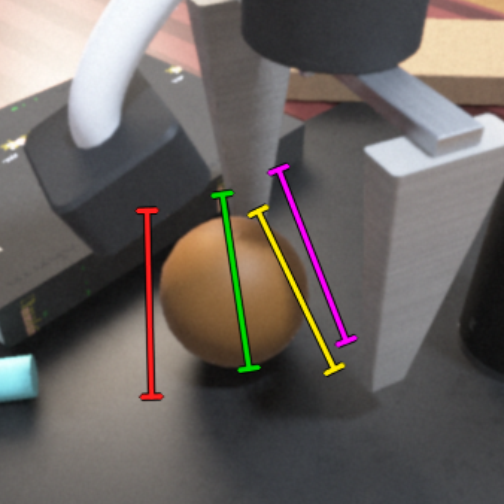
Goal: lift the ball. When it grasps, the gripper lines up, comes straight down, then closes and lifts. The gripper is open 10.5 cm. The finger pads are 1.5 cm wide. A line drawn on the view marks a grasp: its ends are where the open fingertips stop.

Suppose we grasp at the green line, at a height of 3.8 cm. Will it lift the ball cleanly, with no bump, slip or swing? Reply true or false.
true
